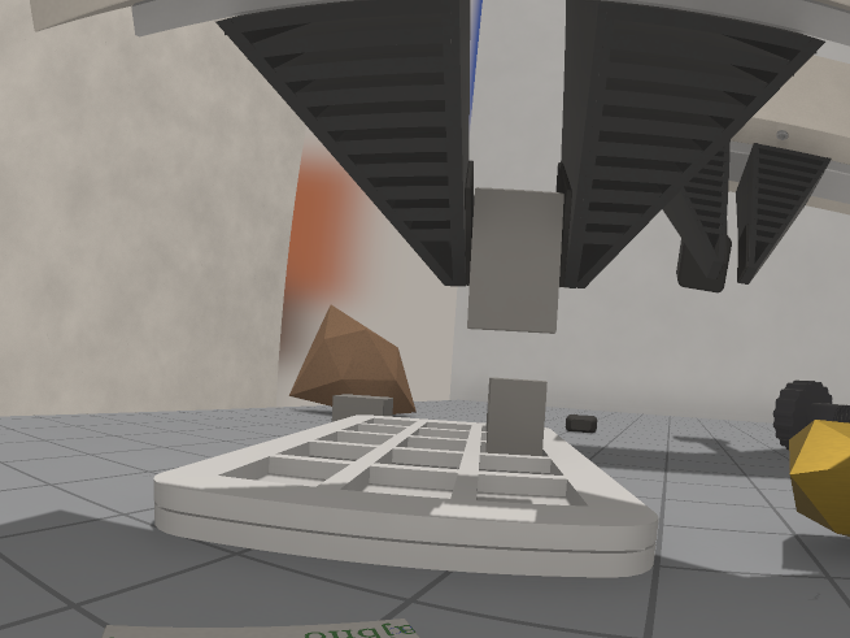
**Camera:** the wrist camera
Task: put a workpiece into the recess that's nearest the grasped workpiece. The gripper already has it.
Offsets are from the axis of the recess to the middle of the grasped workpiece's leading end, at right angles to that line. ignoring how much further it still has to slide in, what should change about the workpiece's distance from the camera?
make it closer
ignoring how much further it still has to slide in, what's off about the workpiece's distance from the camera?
it's too far
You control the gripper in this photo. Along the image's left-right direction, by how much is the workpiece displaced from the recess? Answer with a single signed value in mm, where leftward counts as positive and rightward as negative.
+5.4 mm
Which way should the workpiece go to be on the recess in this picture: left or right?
right
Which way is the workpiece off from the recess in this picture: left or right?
left
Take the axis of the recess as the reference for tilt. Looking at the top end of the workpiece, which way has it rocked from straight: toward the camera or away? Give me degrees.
Toward the camera, 7°
